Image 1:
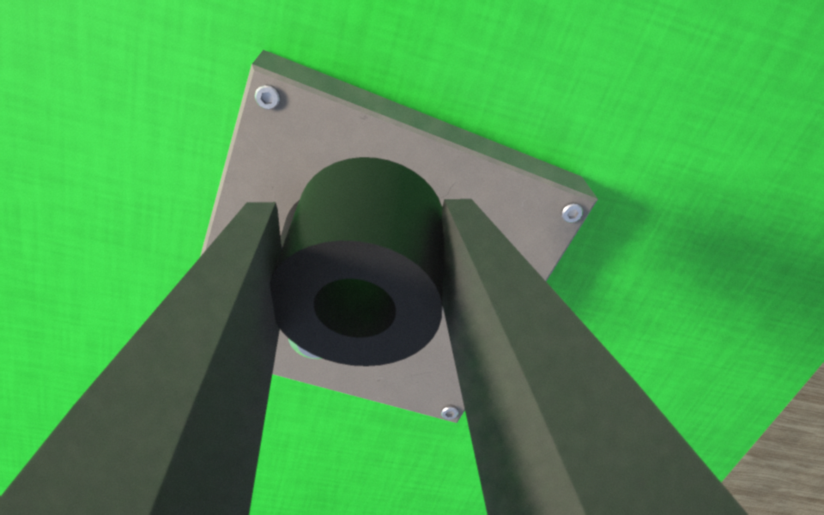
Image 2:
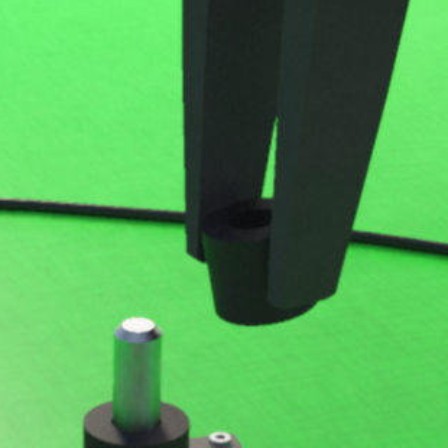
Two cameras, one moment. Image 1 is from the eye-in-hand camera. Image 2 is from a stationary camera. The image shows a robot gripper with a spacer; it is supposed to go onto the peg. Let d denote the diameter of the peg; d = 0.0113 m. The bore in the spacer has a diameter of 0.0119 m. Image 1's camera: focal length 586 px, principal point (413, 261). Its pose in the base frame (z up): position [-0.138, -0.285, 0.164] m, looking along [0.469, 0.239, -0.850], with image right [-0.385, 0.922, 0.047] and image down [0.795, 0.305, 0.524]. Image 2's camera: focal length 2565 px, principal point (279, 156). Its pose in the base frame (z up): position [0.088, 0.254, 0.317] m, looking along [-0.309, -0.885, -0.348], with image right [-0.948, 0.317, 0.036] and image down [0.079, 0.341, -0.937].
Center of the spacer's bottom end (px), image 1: (371, 220)
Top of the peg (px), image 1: (315, 344)
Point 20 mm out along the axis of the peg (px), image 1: (303, 419)
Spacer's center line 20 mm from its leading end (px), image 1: (356, 301)
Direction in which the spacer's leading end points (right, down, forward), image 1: [0.06, -0.64, 0.76]
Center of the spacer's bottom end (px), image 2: (267, 303)
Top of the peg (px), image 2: (138, 324)
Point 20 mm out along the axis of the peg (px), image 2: (139, 245)
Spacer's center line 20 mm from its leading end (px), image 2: (255, 225)
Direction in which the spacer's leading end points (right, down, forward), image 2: [0.14, 0.92, 0.36]
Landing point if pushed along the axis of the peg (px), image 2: (267, 312)
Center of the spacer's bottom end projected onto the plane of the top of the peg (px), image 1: (371, 214)

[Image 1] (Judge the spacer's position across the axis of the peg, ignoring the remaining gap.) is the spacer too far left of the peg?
no

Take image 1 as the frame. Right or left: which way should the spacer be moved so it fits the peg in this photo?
left

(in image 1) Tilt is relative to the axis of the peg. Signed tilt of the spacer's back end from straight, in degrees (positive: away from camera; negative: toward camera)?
+9°

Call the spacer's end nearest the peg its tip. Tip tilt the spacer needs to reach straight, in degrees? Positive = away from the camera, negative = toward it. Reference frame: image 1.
+9°

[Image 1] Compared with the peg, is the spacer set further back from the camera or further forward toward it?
Further forward

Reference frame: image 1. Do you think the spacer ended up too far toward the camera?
Yes

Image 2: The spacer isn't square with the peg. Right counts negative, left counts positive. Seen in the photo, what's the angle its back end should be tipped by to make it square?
-10°

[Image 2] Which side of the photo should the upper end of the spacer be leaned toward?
The right.

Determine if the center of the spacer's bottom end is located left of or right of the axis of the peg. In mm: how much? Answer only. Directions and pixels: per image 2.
Right, 30 mm

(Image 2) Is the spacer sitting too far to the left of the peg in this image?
No
